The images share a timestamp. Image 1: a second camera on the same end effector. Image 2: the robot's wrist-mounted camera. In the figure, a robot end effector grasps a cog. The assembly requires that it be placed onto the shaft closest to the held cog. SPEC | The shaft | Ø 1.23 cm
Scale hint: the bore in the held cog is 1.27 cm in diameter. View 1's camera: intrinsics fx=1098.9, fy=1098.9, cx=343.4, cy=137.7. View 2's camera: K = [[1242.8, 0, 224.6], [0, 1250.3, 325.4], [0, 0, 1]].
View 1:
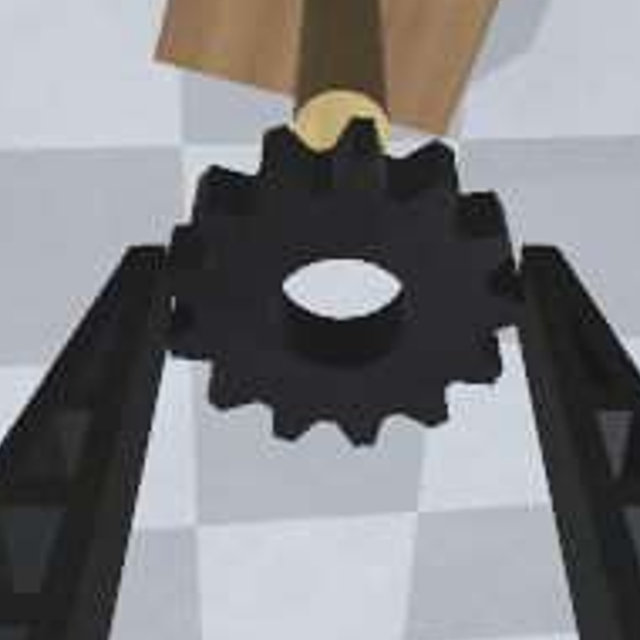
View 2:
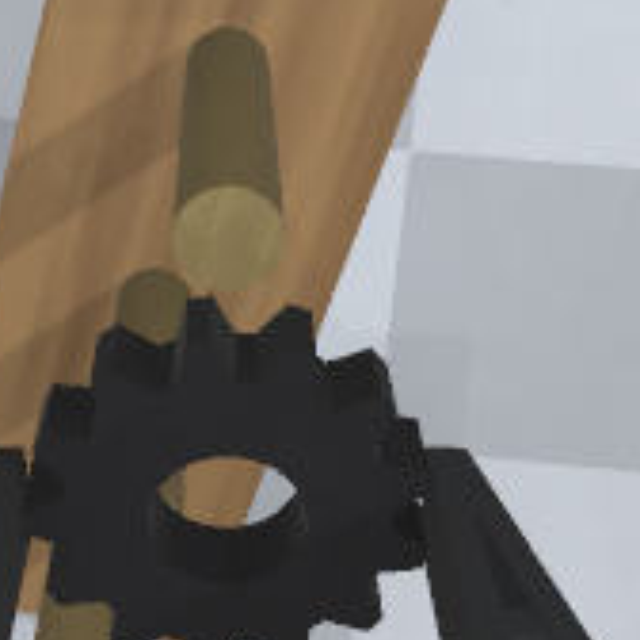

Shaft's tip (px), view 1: [340, 134]
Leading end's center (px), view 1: [342, 266]
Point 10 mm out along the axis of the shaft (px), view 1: [340, 175]
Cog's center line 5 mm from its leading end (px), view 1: [342, 298]
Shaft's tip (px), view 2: [228, 239]
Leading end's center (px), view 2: [227, 468]
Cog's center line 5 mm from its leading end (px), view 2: [227, 504]
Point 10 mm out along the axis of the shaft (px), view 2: [229, 283]
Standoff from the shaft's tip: 34 mm
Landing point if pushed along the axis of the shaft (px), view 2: [226, 279]
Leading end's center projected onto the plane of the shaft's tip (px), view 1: [342, 100]
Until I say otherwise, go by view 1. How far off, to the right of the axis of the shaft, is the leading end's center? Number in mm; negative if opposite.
0
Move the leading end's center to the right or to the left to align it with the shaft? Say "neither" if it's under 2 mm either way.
neither
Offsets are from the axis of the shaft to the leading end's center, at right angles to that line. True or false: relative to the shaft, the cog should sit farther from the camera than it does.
True
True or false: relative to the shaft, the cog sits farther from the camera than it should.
False
